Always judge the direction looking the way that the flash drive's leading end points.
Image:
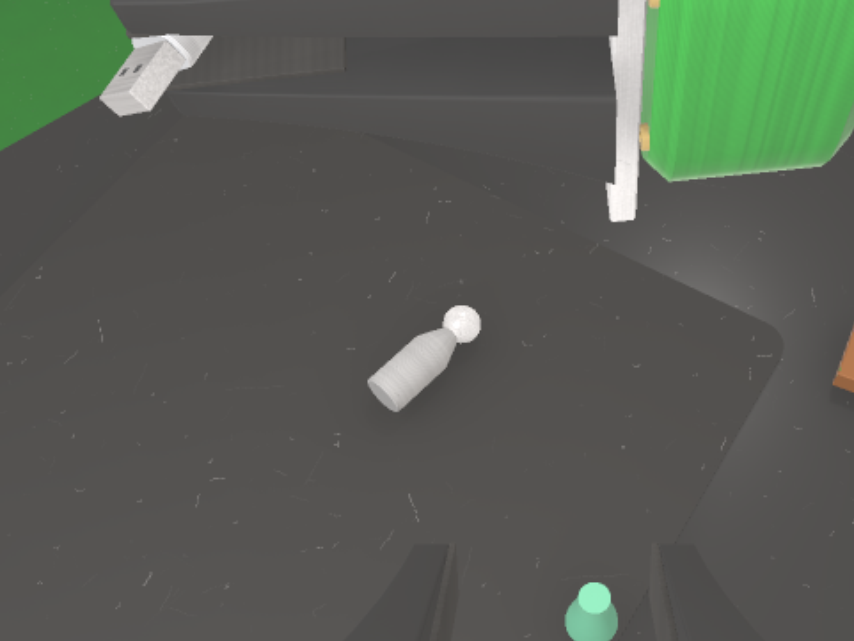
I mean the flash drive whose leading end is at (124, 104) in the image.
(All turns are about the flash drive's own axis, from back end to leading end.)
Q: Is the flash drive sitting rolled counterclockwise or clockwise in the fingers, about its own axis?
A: clockwise
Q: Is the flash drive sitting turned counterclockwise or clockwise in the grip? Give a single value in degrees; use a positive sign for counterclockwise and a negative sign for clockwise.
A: -31
